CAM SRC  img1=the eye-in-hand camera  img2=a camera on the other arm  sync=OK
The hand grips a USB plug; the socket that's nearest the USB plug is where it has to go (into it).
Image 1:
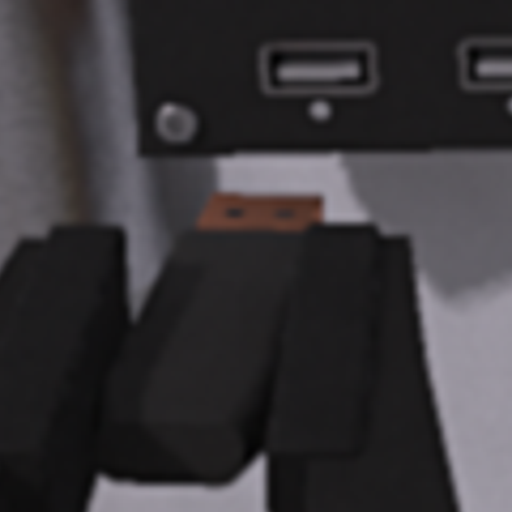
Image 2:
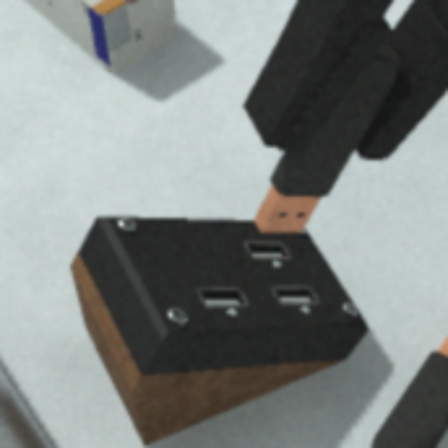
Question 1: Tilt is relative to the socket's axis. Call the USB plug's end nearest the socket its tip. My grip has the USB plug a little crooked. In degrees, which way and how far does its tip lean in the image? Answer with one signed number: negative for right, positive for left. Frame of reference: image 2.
-3°
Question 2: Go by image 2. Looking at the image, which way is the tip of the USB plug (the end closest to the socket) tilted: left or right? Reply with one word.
right
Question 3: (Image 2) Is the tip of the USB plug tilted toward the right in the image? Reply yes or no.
yes
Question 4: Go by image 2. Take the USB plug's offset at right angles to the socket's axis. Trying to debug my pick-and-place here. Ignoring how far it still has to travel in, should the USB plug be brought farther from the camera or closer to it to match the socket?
Farther
